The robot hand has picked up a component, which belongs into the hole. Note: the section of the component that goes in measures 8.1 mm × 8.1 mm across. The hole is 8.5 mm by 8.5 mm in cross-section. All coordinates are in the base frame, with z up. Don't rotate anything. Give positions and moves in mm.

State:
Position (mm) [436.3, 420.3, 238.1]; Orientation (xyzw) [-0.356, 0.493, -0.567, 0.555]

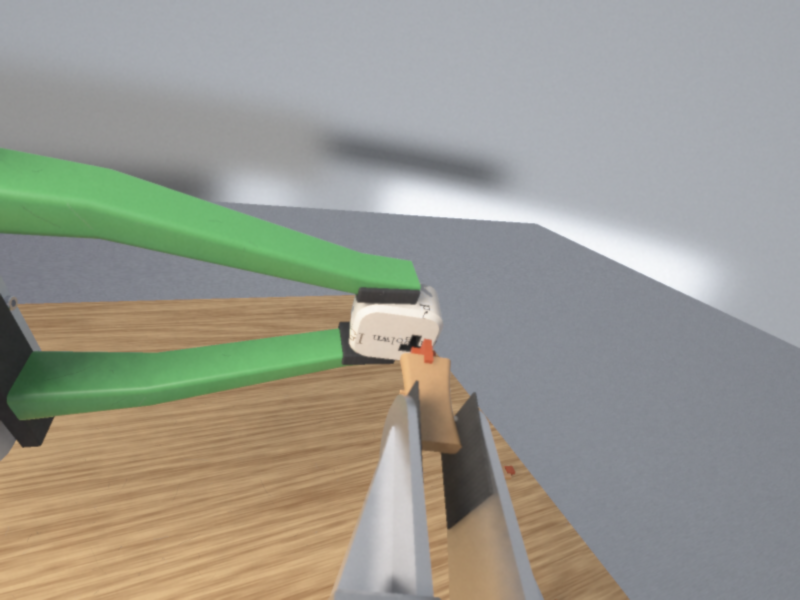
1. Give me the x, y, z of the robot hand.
[436.3, 420.3, 238.1]

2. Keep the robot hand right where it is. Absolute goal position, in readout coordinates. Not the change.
[436.3, 420.3, 238.1]
